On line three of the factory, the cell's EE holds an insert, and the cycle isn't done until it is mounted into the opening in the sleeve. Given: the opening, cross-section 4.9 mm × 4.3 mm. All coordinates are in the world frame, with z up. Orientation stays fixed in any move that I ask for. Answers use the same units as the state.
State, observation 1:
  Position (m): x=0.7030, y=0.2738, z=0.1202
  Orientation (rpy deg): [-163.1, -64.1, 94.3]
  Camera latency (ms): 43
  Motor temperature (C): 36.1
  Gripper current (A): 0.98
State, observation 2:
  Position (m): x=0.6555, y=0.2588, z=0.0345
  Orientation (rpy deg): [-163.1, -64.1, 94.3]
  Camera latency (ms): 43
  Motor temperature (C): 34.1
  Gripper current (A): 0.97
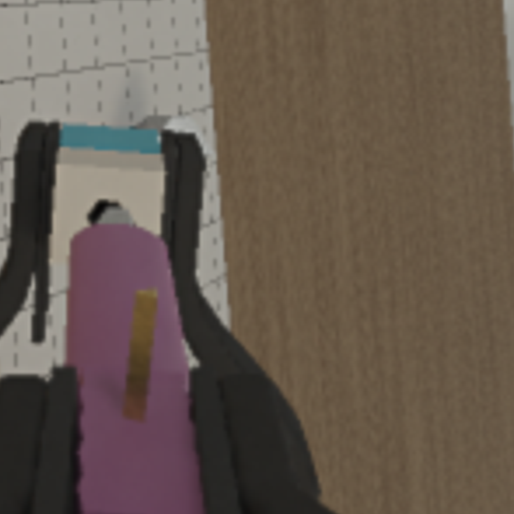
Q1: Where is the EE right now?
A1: x=0.6555, y=0.2588, z=0.0345

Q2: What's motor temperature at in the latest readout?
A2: 34.1 C
